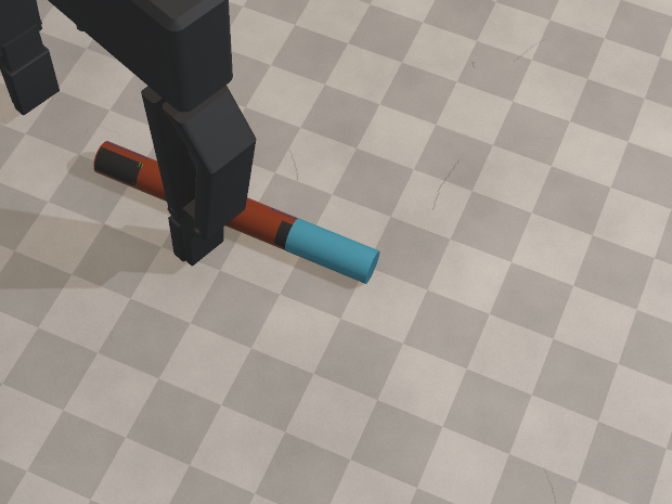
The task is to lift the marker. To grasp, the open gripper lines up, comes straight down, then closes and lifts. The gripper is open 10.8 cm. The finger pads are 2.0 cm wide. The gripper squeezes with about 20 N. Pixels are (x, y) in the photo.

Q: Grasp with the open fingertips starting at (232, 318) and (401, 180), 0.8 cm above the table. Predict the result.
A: It's held firmly, and lifts cleanly.
